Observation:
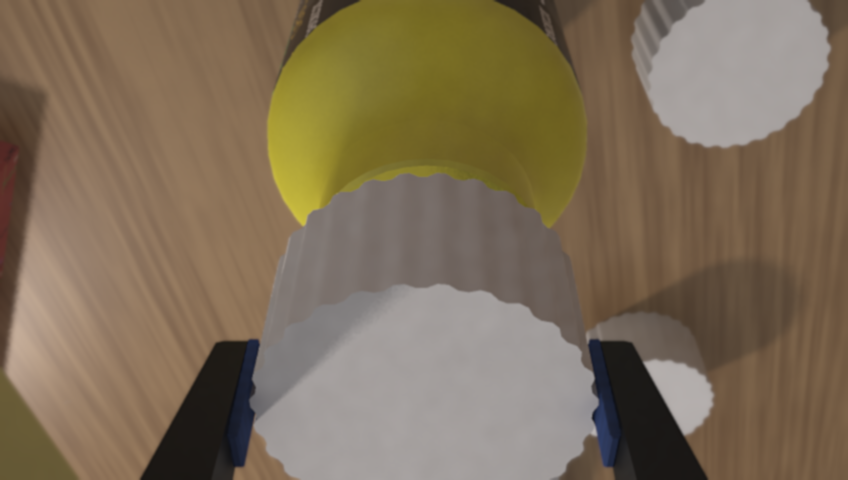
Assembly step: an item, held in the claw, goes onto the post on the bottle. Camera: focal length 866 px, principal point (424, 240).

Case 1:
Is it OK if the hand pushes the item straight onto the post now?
Not yet. Shift the item 5.6 mm away from the viewer. Then slide it straight on.
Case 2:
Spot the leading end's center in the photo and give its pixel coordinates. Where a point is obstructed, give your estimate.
(425, 297)
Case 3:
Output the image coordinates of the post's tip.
(427, 258)
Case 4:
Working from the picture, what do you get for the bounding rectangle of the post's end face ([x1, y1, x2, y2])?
[317, 166, 537, 337]
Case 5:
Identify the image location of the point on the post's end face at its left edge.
(317, 258)
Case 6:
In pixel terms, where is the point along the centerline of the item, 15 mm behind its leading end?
(424, 357)
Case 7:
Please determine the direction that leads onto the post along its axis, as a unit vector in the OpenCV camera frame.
[0.00, -0.61, 0.79]
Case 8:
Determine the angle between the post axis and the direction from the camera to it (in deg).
39
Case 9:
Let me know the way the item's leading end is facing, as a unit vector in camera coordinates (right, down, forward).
[0.01, -0.61, 0.79]
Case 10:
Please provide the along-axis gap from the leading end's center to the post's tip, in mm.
18.2
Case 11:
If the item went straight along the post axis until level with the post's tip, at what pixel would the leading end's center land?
(425, 236)
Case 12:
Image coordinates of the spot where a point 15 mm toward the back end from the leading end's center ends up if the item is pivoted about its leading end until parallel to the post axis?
(424, 357)
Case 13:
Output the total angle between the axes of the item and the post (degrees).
0
